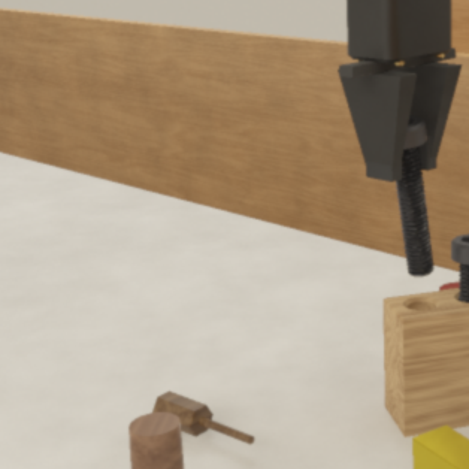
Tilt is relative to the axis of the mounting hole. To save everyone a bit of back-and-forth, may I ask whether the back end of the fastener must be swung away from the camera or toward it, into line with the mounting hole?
Away

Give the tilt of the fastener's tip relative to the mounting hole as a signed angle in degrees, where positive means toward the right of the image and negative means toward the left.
+6°
